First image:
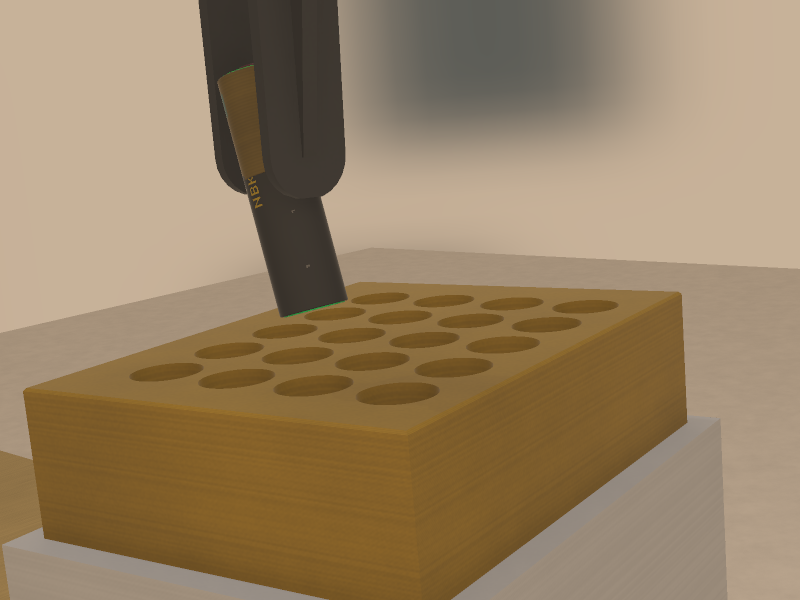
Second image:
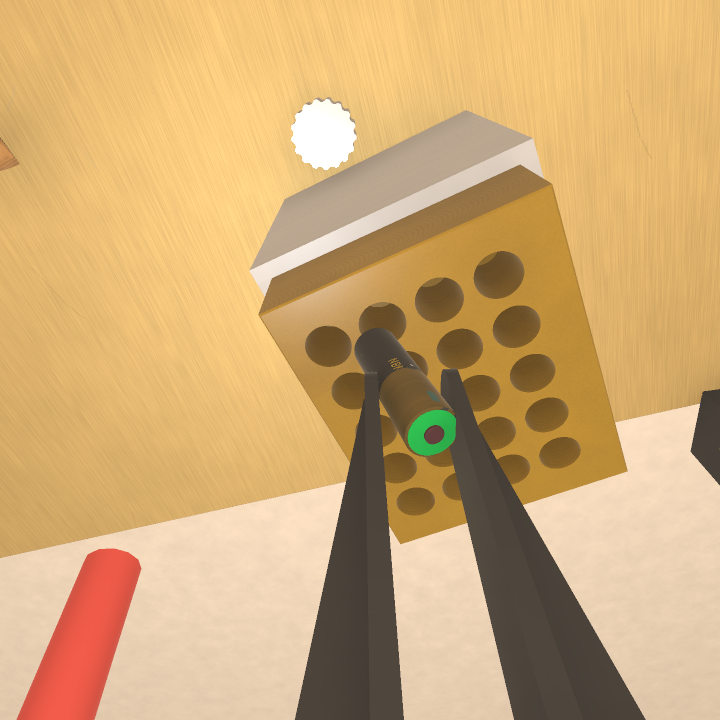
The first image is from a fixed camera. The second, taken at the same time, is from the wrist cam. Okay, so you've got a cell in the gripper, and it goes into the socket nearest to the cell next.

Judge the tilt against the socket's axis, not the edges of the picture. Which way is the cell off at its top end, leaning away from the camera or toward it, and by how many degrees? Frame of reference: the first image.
Away from the camera, 11.0°
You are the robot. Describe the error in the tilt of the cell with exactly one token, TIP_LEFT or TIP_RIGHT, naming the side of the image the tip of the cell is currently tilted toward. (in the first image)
TIP_RIGHT
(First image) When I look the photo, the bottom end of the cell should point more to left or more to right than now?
left
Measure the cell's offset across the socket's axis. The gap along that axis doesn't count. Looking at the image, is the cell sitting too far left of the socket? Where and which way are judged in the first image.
No
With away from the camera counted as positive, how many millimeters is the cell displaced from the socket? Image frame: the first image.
-2.7 mm
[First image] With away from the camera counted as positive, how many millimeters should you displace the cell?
2.7 mm
